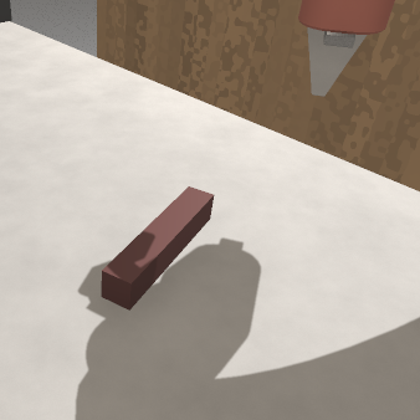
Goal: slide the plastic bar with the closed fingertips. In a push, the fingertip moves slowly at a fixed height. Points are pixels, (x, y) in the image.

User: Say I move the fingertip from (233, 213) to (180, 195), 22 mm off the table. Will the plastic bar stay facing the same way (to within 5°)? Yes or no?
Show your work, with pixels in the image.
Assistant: In the image, it goes mostly left.
The center of mass is at (162, 241). Projected to the push's height, it's at (163, 233).
The push's line passes above the center of mass.
Pushing left, above the center of mass, turns it counterclockwise.
Answer: No
